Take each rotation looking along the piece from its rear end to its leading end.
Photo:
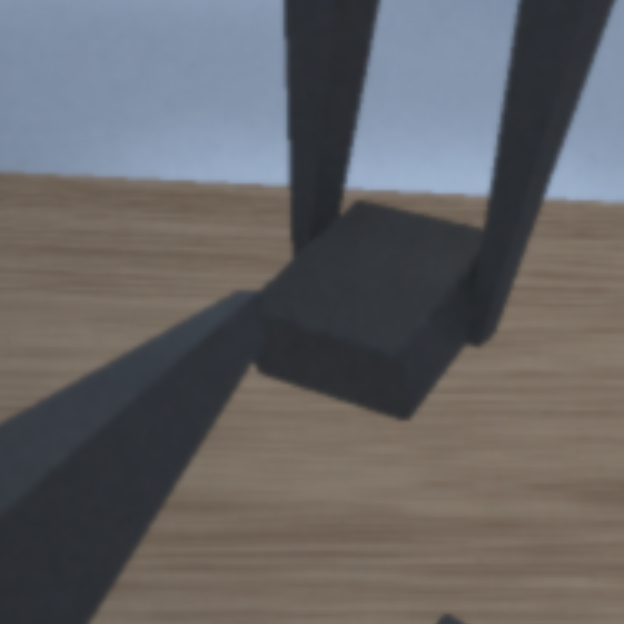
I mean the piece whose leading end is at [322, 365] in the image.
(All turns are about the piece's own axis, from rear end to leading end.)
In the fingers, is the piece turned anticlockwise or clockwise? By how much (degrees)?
clockwise, 5°
